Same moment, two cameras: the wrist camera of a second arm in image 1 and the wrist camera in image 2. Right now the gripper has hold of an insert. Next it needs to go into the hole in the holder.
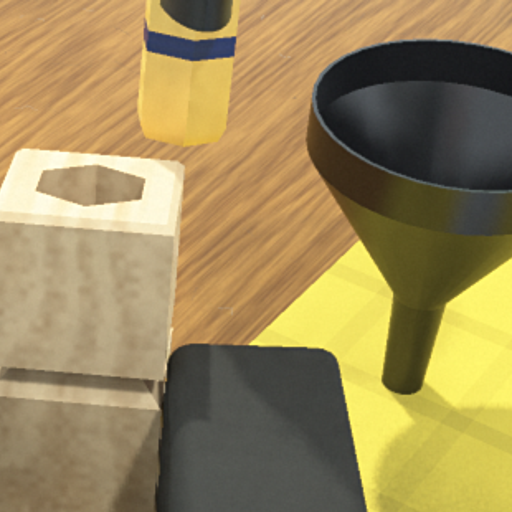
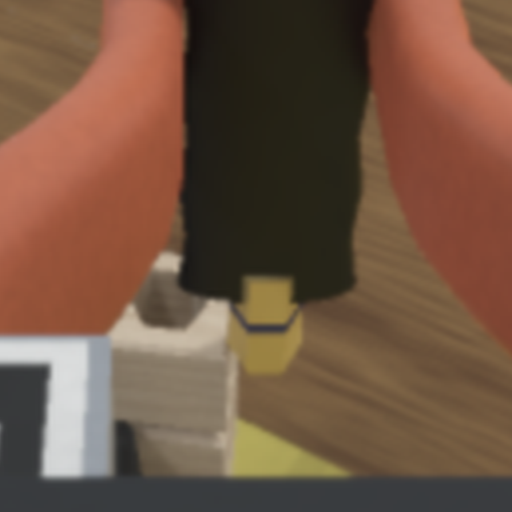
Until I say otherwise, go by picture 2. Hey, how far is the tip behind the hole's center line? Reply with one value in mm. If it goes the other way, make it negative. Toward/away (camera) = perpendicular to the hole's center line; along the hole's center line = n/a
-4.9
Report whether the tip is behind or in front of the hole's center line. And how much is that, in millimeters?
in front, 4.9 mm
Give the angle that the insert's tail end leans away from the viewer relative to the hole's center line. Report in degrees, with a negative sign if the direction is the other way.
-1
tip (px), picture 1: (179,132)
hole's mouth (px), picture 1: (91,184)
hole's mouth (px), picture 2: (168,299)
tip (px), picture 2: (263,350)
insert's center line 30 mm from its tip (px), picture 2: (276,56)
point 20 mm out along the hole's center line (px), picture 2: (170,107)
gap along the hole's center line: 0.6 mm
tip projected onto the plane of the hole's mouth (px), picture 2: (263,356)
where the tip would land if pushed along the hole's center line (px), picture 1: (179,143)
